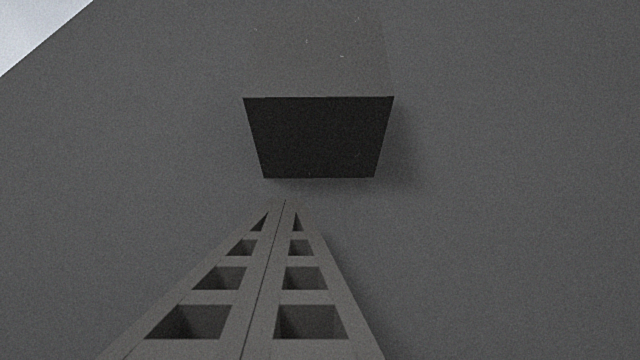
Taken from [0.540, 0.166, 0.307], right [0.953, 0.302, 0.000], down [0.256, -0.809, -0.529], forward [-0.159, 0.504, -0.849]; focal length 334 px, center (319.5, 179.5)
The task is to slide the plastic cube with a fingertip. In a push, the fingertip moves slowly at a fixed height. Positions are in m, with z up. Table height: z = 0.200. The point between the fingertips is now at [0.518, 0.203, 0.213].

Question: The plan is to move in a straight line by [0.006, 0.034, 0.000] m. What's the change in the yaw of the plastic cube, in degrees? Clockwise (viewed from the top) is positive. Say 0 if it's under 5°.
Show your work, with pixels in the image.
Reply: The push goes from [287, 224] to [336, 145].
In the image, it goes mostly up.
The center of mass is at [318, 98]. Projected to the push's height, it's at [318, 112].
The push's line passes right of the center of mass.
Pushing up, right of the center of mass, turns it counterclockwise.
Answer: -9
